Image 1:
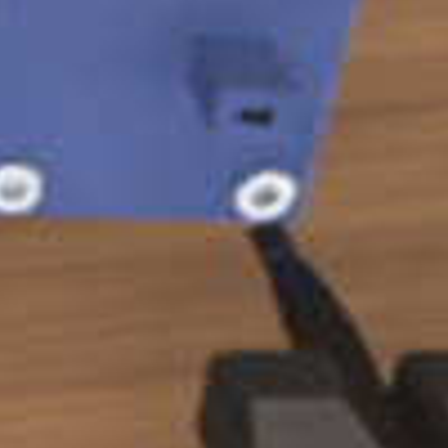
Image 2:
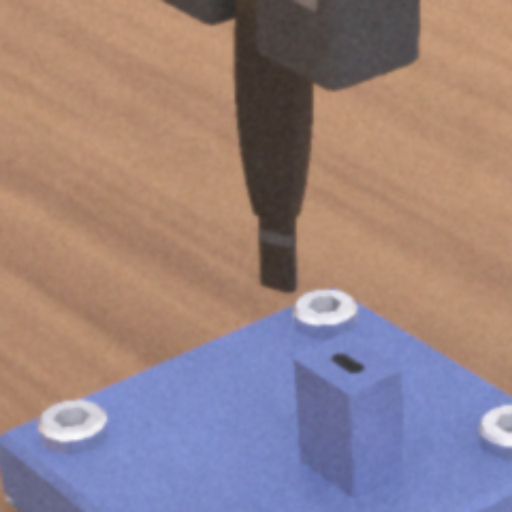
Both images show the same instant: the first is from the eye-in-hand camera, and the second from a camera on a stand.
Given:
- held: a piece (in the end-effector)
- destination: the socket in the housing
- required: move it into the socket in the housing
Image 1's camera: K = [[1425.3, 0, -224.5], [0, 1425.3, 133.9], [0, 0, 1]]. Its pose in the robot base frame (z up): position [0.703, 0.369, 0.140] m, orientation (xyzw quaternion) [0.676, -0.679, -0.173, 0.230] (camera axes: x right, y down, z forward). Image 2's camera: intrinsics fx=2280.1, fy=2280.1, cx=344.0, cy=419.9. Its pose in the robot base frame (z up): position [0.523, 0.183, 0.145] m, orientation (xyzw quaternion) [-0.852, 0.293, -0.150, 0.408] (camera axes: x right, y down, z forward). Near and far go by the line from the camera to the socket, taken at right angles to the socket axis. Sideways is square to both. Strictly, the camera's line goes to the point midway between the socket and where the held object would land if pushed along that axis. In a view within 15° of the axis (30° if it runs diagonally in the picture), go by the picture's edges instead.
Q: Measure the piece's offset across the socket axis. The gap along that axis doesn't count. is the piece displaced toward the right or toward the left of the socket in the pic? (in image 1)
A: toward the left
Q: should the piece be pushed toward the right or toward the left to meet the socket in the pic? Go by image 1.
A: toward the right
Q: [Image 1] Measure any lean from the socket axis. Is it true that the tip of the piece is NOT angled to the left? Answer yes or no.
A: no
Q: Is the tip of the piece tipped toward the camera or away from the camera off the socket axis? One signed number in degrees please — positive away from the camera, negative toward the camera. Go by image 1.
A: 0.8
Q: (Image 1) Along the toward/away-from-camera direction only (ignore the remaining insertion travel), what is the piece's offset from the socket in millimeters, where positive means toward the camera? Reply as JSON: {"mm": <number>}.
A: {"mm": -5.1}
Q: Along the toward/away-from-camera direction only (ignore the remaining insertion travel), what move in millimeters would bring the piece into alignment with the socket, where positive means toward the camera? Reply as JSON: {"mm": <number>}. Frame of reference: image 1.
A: {"mm": 5.1}
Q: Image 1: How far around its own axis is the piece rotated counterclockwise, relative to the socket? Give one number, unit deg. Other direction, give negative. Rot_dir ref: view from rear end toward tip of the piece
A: 22.0
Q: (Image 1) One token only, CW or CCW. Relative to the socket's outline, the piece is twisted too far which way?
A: CCW
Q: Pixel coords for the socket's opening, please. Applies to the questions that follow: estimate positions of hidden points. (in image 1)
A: [256, 116]
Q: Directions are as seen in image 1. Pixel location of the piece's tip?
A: [263, 227]
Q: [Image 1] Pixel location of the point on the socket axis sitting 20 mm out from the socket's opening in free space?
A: [315, 236]
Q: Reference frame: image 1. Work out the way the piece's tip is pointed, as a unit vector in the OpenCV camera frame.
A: [-0.01, -0.52, 0.85]
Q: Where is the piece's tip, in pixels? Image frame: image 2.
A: [278, 286]
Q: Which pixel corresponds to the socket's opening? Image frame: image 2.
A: [347, 363]
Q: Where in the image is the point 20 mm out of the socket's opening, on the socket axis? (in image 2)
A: [337, 163]
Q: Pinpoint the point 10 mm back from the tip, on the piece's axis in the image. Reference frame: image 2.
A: [276, 183]
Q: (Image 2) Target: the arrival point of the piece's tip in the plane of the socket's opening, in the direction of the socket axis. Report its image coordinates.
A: [285, 386]
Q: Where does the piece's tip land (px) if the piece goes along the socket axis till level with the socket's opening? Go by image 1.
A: [237, 168]
